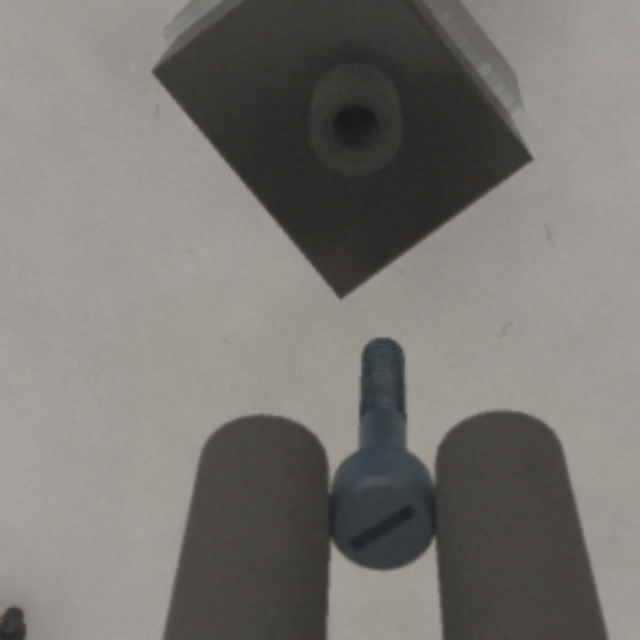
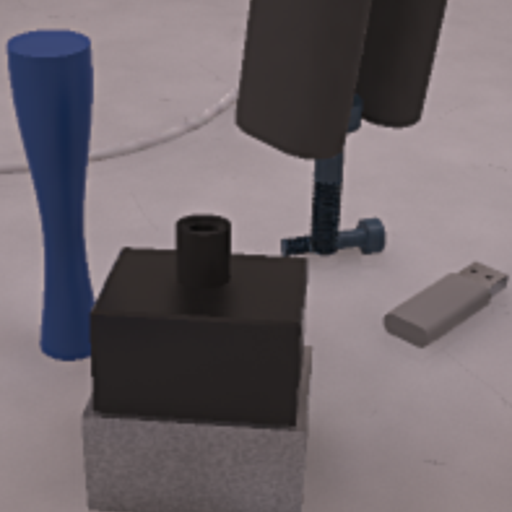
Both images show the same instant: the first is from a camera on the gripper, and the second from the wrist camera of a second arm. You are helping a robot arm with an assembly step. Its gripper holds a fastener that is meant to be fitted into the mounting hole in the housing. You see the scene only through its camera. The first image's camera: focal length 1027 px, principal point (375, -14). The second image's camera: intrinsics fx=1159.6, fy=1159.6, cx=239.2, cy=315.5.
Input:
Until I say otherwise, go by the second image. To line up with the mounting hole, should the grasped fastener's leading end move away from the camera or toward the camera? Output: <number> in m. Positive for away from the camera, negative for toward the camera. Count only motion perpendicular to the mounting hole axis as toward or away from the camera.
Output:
0.018
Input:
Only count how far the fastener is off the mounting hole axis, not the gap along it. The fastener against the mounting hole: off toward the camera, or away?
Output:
toward the camera
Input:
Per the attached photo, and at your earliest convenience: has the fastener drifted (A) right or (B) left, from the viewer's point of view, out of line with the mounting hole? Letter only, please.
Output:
A
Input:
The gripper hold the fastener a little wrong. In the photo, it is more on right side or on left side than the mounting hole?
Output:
Right side
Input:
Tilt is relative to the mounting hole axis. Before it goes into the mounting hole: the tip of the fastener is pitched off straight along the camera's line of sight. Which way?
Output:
Away from the lens
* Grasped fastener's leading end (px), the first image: (383, 355)
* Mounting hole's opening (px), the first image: (356, 131)
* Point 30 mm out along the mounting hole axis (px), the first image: (358, 220)
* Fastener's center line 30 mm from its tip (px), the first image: (382, 510)
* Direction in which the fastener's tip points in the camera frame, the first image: [0.01, -0.20, 0.98]
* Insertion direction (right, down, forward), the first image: [-0.03, -0.17, 0.99]
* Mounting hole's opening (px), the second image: (203, 224)
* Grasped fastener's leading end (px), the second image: (323, 250)
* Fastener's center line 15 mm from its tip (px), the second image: (327, 181)
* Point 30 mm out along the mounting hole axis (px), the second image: (204, 90)
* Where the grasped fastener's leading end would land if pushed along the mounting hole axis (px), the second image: (323, 259)
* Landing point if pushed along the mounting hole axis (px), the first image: (382, 347)
